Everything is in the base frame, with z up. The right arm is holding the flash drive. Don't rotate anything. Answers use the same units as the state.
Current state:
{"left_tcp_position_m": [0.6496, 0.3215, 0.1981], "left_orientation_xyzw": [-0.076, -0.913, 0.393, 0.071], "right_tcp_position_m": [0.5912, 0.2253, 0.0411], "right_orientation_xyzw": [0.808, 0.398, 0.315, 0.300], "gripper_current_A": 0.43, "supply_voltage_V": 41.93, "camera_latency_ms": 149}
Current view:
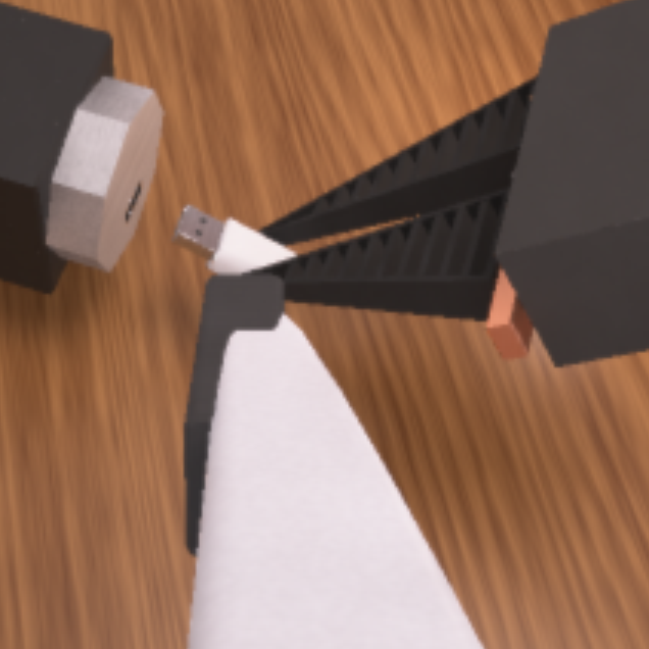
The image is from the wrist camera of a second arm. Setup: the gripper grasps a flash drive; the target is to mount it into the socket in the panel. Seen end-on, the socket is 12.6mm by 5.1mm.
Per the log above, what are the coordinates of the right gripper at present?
[0.5912, 0.2253, 0.0411]
